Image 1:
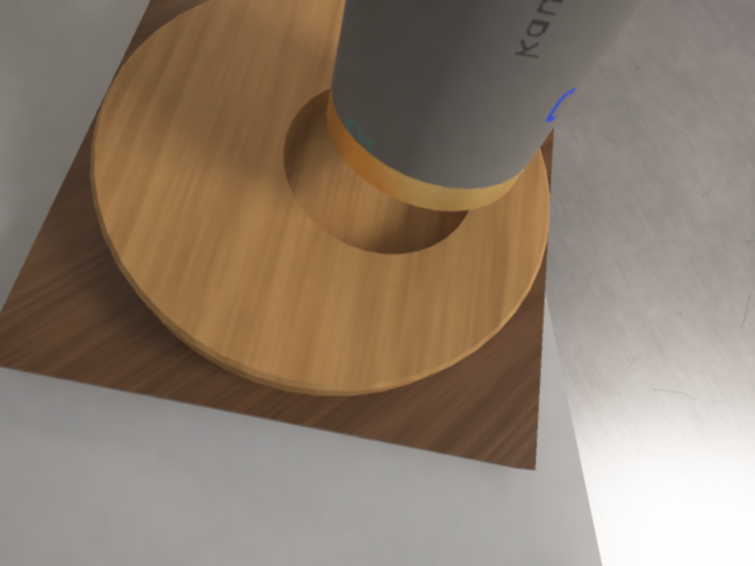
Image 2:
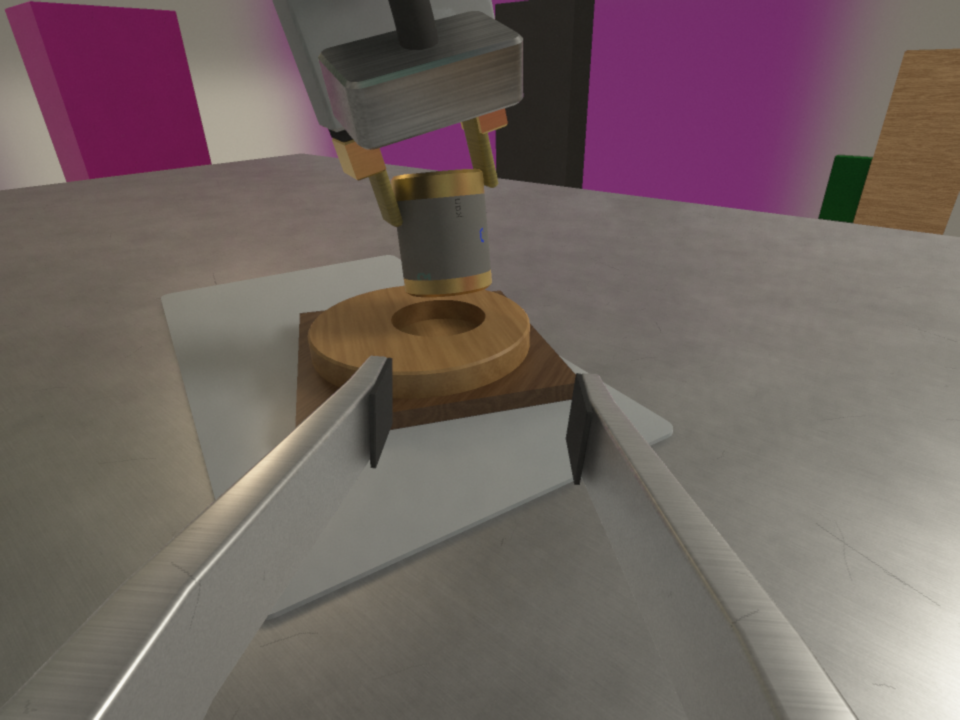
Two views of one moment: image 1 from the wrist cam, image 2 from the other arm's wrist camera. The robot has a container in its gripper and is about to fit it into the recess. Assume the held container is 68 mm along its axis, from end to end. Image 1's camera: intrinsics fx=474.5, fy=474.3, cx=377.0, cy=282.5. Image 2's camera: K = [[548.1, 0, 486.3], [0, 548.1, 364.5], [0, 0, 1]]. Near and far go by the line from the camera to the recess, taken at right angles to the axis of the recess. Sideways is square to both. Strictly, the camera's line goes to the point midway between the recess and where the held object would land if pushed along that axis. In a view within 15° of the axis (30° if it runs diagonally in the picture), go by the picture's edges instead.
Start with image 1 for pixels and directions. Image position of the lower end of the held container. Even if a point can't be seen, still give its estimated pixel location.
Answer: (425, 135)
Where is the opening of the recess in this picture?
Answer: (383, 162)
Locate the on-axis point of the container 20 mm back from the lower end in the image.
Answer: (451, 71)
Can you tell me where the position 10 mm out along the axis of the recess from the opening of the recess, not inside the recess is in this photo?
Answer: (391, 143)
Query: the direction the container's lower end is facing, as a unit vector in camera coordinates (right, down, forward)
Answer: [-0.23, 0.49, 0.84]
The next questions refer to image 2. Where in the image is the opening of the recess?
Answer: (438, 316)
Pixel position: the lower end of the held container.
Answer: (449, 289)
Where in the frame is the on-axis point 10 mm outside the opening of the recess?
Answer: (437, 301)
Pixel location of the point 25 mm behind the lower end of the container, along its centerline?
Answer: (444, 247)
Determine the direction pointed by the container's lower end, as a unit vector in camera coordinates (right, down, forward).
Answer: [0.09, 0.95, 0.30]
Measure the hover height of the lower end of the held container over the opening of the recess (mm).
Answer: 18
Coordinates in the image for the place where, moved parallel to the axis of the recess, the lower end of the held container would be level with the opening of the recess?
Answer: (450, 315)
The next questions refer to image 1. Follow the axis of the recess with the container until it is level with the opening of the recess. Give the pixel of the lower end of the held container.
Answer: (407, 170)
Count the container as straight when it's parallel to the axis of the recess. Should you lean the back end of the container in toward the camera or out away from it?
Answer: toward
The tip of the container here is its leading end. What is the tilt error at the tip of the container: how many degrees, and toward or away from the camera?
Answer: 11° toward the camera
